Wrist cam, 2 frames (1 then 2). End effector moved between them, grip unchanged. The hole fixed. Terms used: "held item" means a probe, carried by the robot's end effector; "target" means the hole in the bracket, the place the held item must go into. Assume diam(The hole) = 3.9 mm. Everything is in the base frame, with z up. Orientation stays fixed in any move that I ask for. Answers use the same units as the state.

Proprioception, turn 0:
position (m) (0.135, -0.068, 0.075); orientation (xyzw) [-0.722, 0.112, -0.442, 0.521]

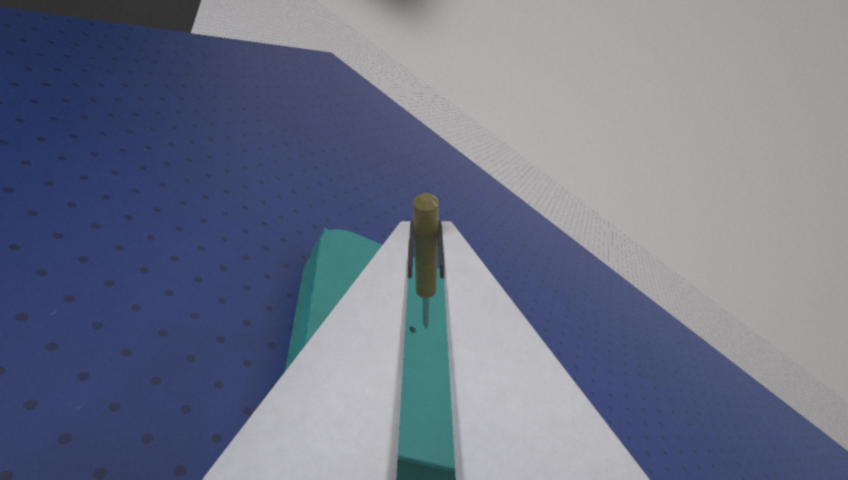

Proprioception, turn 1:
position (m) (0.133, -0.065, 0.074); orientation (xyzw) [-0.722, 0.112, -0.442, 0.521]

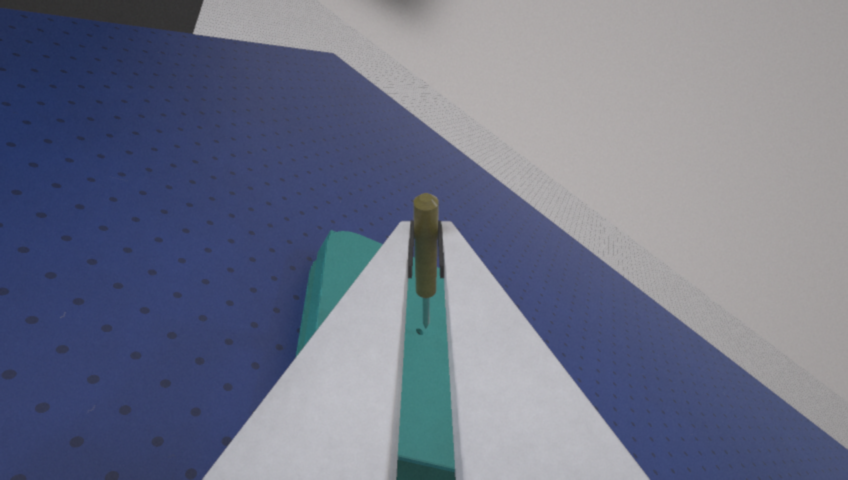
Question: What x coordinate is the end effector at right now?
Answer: 0.133

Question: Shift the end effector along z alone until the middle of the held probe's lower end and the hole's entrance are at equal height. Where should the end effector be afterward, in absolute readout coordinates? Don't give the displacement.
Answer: (0.133, -0.065, 0.070)
